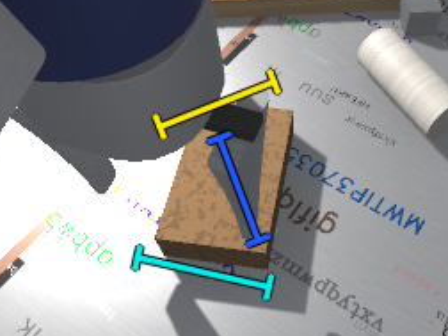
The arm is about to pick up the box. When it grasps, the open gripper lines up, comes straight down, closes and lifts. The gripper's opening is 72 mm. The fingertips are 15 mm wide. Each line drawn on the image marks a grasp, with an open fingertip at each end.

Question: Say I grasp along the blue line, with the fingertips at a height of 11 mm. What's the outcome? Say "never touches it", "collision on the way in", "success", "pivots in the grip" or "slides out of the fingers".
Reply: collision on the way in
